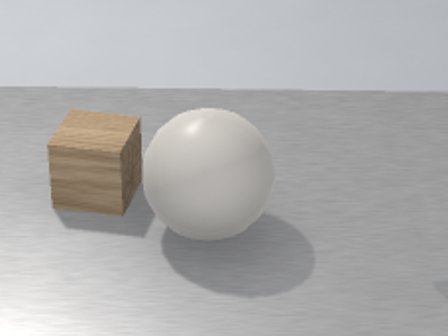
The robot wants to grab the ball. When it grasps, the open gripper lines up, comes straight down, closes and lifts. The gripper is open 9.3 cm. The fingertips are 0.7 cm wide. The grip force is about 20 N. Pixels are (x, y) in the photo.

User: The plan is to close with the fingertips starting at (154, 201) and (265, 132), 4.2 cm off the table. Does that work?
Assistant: Yes.
